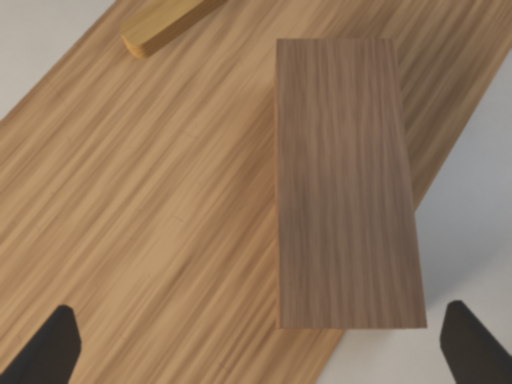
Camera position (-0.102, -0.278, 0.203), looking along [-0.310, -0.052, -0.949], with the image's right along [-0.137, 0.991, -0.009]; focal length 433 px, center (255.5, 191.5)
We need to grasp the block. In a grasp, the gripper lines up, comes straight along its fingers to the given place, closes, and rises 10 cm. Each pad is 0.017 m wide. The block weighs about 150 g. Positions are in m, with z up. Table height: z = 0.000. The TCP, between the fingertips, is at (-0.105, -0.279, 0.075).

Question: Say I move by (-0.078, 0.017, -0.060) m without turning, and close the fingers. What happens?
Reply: It's held firmly, and lifts cleanly.
